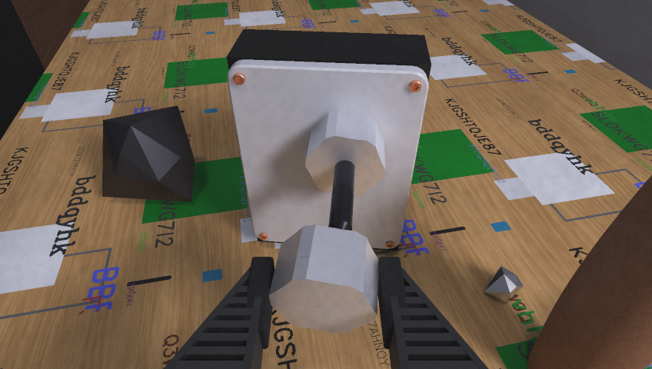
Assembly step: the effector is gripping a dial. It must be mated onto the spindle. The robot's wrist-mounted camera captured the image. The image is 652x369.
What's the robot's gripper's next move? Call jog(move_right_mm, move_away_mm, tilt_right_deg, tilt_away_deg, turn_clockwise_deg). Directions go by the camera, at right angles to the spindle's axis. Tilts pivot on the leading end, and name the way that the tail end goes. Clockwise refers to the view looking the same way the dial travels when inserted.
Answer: jog(2.7, -1.1, 2, -4, 0)
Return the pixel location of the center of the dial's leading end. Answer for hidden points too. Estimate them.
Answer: (329, 254)
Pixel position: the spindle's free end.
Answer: (339, 232)
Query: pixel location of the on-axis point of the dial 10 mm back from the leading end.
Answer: (325, 281)
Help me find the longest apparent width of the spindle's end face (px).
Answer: 13
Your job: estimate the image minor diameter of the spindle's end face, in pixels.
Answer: 9
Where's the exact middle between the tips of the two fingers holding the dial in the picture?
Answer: (326, 267)
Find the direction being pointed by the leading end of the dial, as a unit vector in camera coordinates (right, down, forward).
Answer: [0.12, -0.71, 0.69]
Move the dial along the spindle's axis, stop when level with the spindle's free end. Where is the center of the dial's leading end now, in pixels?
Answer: (331, 233)
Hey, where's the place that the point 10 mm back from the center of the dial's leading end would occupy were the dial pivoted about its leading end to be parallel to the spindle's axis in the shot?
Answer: (327, 280)
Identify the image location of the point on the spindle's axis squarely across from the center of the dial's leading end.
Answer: (338, 253)
